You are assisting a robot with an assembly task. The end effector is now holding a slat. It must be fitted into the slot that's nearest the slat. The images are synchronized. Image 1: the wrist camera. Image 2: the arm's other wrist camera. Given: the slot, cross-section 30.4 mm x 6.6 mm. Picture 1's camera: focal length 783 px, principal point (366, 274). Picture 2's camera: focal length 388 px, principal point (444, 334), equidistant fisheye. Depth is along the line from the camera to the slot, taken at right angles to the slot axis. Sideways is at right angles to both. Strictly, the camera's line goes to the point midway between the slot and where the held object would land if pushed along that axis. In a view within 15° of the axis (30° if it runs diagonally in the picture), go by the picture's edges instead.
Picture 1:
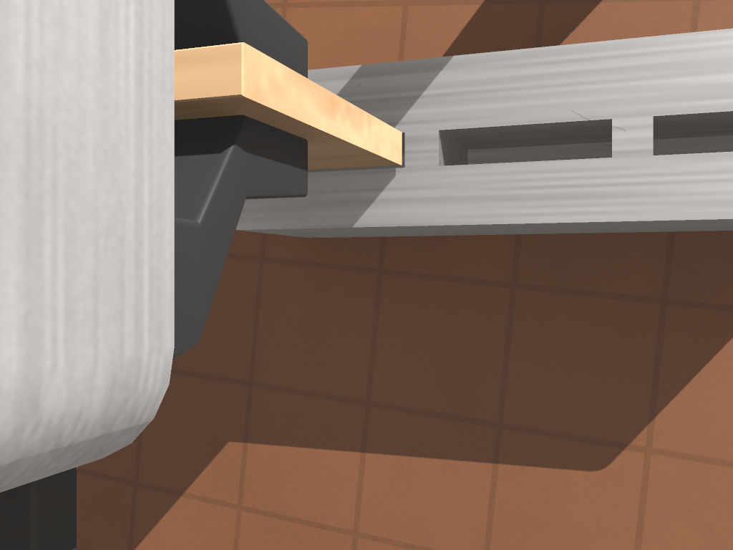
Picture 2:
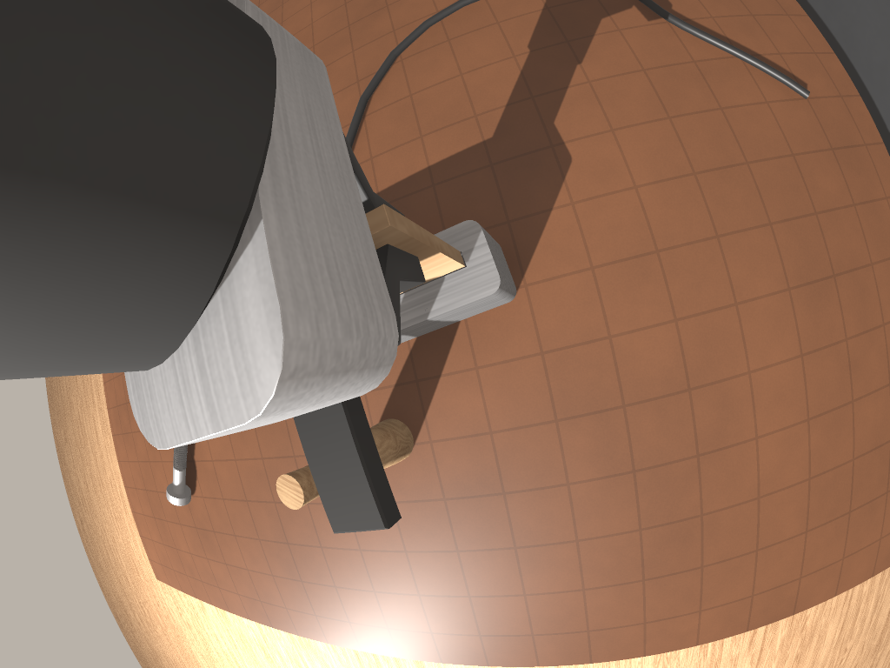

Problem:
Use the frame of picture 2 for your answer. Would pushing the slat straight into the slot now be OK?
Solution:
Yes. It's lined up and straight, so slide it straight in.
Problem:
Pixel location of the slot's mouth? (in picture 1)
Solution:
(329, 154)
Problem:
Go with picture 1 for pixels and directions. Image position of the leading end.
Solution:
(327, 153)
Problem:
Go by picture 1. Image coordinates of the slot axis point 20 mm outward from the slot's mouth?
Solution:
(283, 137)
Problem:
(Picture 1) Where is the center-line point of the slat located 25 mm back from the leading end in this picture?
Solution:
(267, 130)
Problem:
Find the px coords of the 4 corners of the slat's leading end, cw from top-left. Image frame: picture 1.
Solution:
(257, 141), (402, 132), (402, 165), (257, 172)
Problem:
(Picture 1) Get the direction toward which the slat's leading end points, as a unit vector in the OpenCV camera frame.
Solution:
[0.34, 0.00, 0.94]
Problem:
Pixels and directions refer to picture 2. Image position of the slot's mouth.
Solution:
(429, 273)
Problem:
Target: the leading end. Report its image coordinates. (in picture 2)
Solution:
(428, 273)
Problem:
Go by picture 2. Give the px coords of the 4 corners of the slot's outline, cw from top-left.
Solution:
(394, 280), (461, 251), (466, 266), (398, 295)
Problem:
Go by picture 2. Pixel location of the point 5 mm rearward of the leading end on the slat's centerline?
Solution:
(423, 271)
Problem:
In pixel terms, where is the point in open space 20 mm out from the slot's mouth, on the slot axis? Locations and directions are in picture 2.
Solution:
(407, 265)
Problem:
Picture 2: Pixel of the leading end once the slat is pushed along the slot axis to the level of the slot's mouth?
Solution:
(429, 274)
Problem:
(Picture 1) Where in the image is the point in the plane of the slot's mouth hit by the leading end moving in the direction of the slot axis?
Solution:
(329, 154)
